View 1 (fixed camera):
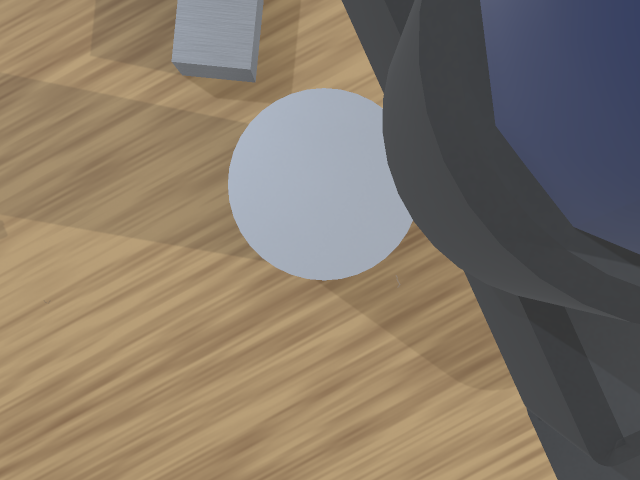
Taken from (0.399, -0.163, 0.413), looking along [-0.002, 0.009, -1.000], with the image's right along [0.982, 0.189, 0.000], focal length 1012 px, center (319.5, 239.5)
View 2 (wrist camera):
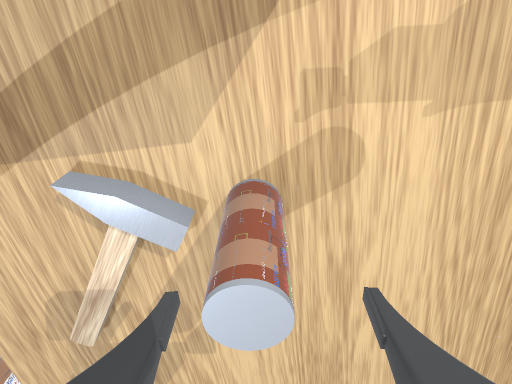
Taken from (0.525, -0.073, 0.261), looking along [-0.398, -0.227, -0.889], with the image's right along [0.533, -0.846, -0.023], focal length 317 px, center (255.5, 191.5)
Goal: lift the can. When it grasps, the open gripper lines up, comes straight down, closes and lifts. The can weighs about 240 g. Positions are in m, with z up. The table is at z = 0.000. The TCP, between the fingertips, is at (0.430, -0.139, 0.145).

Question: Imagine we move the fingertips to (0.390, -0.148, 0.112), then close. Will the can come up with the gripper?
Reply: Yes
